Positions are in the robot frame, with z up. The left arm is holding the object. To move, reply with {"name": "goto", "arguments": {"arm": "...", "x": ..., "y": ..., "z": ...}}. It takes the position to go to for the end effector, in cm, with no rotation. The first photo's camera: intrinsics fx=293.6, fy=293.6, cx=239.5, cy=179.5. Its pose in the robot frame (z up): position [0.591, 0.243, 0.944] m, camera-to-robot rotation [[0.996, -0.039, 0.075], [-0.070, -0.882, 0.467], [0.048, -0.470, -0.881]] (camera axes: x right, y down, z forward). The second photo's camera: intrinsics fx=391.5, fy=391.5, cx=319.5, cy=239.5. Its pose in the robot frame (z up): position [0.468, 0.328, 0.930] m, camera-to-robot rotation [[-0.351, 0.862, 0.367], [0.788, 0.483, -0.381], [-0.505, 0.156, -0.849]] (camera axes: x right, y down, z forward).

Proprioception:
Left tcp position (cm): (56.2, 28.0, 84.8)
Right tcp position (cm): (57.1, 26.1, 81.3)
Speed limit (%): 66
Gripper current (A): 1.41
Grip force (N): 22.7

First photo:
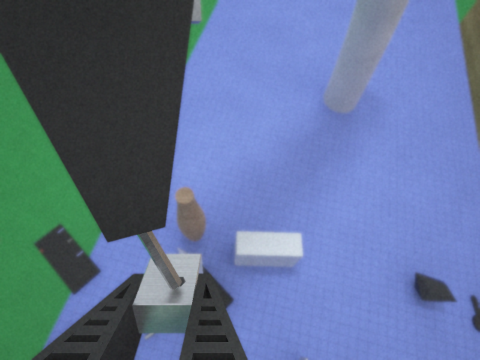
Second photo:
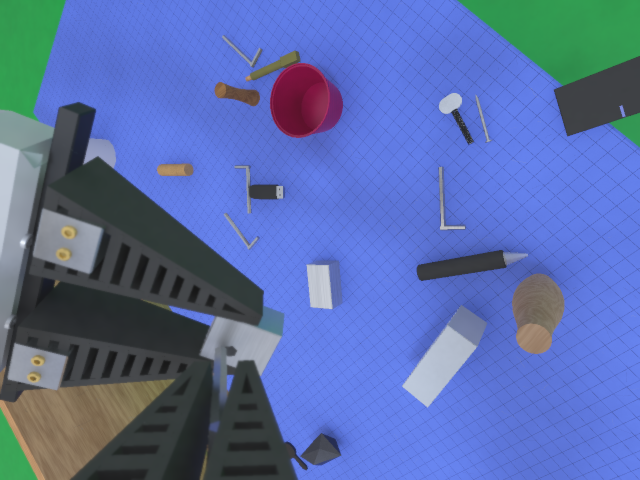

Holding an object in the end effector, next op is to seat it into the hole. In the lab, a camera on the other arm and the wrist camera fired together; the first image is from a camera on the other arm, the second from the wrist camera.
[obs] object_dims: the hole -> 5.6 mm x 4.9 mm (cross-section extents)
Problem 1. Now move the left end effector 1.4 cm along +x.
{"name": "goto", "arguments": {"arm": "left", "x": 57.6, "y": 28.0, "z": 84.8}}
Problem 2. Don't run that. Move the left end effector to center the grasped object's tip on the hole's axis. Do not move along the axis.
{"name": "goto", "arguments": {"arm": "left", "x": 56.2, "y": 28.3, "z": 84.6}}
